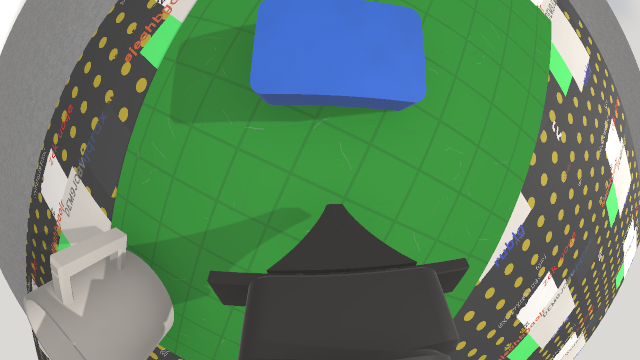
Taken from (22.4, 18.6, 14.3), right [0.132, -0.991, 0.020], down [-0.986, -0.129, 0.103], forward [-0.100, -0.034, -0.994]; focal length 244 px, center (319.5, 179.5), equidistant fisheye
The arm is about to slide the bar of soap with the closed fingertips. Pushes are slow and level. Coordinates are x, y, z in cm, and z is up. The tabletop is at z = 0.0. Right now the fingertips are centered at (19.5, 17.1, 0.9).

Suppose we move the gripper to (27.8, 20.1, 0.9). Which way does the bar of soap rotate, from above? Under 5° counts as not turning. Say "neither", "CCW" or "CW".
CW

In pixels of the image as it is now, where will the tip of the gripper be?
(300, 57)

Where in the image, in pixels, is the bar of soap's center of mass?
(339, 52)

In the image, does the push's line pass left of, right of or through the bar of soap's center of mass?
Left of it
